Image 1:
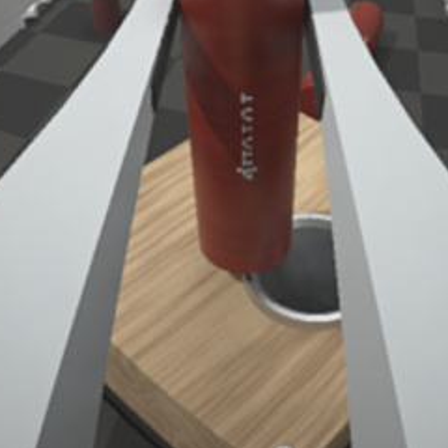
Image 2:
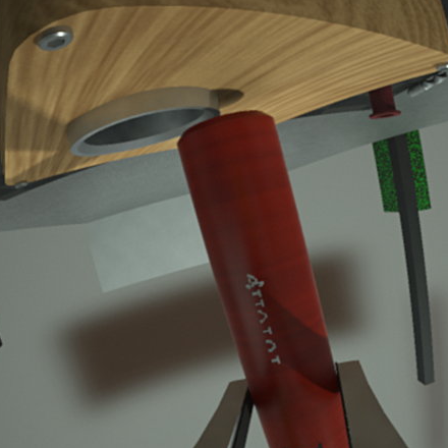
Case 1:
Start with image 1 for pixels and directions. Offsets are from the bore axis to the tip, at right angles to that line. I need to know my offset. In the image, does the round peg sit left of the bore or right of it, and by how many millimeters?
Left of it, 19 mm

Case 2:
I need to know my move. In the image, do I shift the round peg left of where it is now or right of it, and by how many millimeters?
Right of it, 19 mm

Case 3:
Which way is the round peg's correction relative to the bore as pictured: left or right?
Right

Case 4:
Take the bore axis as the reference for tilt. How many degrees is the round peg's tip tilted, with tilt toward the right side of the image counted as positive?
3°

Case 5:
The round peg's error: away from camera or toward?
Away from the camera.

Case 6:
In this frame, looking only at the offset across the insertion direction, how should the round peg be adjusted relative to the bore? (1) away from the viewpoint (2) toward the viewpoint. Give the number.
2
